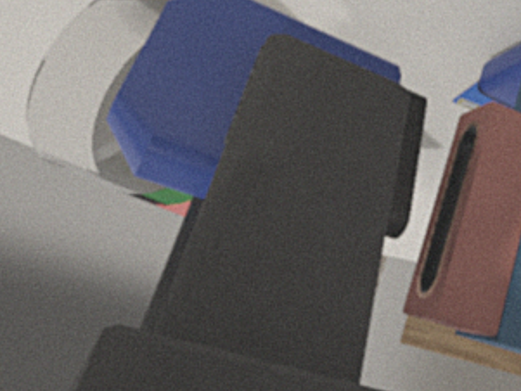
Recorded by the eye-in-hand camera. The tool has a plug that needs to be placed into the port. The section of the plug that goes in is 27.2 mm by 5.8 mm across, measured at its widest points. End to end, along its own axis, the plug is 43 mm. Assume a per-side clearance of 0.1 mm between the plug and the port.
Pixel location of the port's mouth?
(448, 205)
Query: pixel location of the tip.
(412, 164)
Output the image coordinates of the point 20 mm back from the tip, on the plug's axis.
(295, 118)
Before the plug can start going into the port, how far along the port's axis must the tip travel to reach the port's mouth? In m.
0.006 m
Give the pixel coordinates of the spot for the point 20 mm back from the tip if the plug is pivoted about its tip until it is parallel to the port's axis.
(295, 118)
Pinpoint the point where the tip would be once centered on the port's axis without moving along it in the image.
(414, 192)
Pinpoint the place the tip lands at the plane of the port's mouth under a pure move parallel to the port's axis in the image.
(445, 177)
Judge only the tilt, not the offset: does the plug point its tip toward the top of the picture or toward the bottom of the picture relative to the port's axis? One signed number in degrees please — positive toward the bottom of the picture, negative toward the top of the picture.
0
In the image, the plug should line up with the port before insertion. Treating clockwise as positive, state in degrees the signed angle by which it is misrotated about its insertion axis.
-22°
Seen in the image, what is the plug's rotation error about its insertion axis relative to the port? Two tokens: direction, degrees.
anticlockwise 22
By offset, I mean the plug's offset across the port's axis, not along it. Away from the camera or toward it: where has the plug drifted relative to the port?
Away from it
